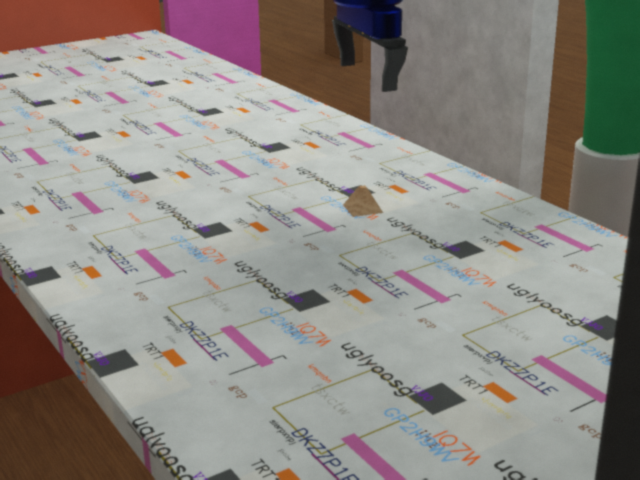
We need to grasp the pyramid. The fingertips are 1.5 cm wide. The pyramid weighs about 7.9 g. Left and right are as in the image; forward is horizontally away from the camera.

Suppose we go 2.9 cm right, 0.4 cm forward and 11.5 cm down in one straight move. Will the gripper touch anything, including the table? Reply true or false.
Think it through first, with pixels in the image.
Path of the gripper's tip: (367, 77) to (393, 179)
Height above the table: 14.2 cm to 2.8 cm
Nothing is in the way.
Answer: false
